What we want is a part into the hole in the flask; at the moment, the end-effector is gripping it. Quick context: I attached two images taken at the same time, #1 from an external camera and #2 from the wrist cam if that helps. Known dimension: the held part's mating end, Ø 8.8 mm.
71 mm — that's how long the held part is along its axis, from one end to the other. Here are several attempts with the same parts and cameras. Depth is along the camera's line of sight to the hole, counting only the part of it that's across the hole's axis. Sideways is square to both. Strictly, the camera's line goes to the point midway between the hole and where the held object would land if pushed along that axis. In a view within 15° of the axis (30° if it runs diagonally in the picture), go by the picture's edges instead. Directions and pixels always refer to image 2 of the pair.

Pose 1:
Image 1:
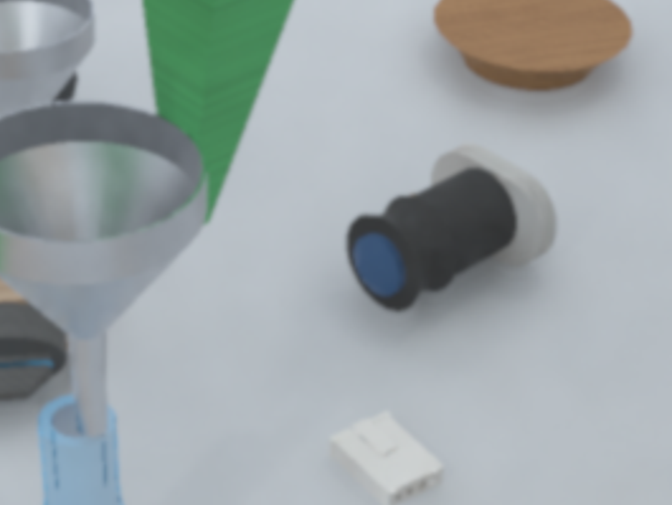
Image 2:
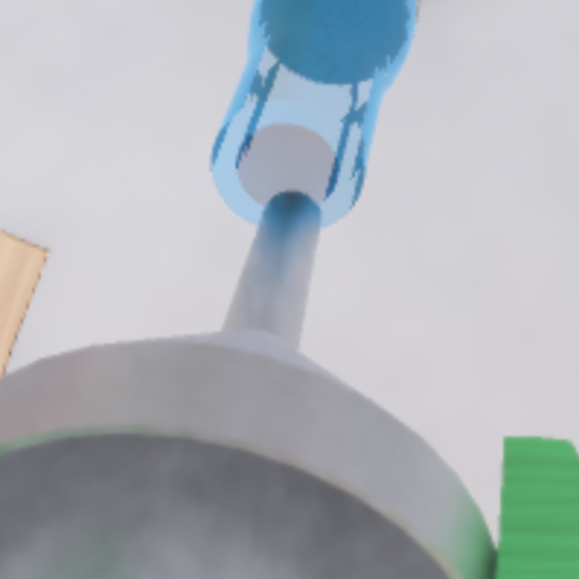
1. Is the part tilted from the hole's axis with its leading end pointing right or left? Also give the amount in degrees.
0 deg

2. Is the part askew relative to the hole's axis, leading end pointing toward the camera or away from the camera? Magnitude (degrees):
0 deg

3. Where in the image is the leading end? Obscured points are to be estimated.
(293, 215)

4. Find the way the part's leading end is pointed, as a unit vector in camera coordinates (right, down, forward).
[0.00, -0.71, 0.71]

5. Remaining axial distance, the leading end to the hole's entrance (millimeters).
1.5 mm

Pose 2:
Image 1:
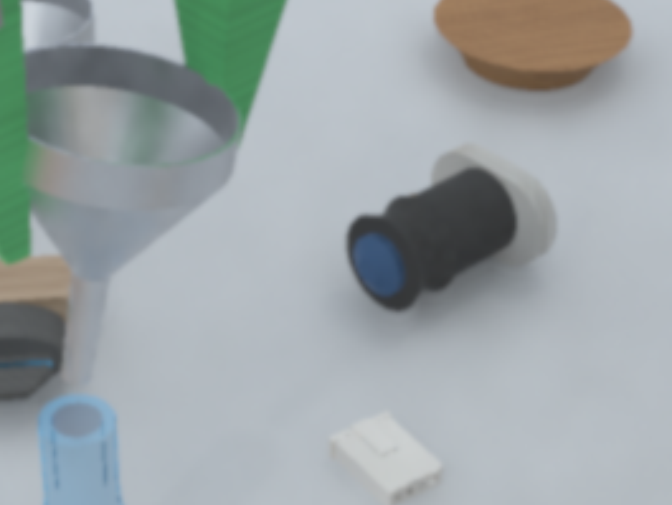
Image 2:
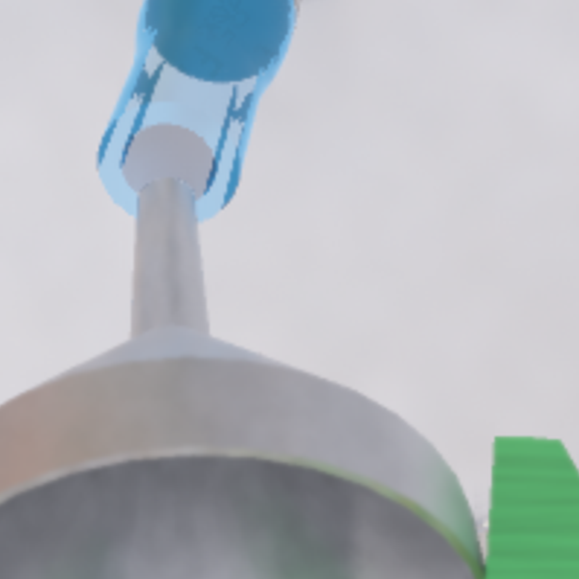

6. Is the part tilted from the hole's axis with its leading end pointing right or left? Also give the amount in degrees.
left, 10 deg

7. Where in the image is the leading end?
(166, 201)

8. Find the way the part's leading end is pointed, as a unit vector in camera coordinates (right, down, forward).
[-0.22, -0.74, 0.64]

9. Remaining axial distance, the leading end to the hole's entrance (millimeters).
11.3 mm

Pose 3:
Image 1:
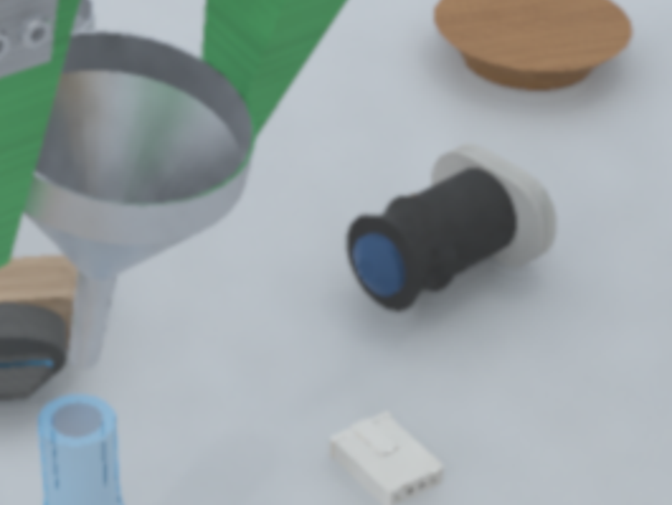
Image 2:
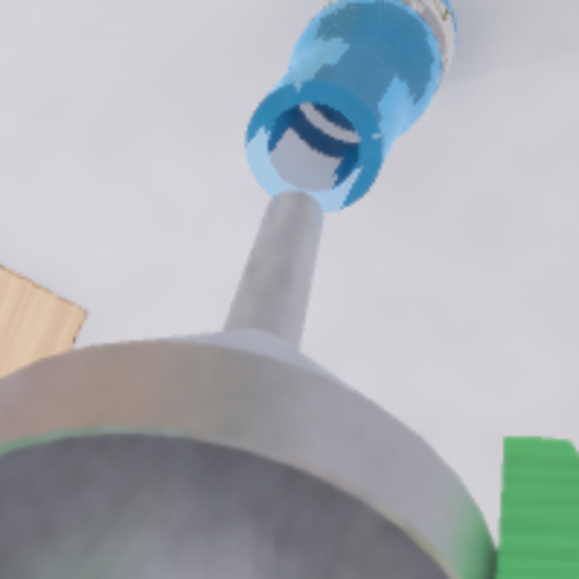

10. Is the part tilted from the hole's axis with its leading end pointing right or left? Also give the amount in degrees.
left, 8 deg

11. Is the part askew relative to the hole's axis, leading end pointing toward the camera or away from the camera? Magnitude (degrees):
toward, 9 deg

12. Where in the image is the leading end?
(294, 215)

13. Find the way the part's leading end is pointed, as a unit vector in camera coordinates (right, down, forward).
[0.00, -0.71, 0.71]

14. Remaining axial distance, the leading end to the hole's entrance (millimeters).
19.6 mm
